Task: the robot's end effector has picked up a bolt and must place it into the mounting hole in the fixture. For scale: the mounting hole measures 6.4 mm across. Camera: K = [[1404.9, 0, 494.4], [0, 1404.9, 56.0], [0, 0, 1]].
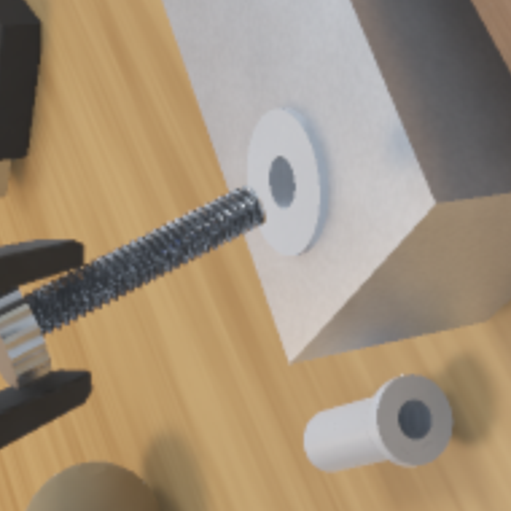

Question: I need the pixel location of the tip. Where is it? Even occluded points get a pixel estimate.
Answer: (255, 204)
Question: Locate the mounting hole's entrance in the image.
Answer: (281, 182)
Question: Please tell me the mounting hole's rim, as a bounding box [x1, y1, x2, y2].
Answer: [269, 156, 295, 208]
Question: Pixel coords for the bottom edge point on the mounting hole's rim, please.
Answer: (285, 209)
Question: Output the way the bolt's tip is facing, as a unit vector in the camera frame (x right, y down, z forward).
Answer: [0.77, -0.38, 0.51]
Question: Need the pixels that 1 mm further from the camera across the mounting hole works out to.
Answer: 4.0
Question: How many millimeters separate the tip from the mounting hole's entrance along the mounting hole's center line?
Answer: 10.7 mm
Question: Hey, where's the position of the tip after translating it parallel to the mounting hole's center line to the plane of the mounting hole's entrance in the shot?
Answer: (339, 192)
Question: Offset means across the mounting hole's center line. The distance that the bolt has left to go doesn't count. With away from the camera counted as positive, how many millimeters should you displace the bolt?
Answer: 13.1 mm
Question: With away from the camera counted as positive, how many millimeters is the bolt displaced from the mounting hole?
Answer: -13.1 mm
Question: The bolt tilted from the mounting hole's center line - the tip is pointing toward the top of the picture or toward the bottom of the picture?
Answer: Up
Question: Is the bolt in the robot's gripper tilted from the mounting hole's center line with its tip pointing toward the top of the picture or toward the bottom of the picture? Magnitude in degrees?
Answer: Up, 18°
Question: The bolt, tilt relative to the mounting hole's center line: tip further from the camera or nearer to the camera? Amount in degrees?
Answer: Nearer, 7°
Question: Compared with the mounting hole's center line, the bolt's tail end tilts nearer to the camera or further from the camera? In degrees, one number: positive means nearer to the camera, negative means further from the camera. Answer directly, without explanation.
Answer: -7
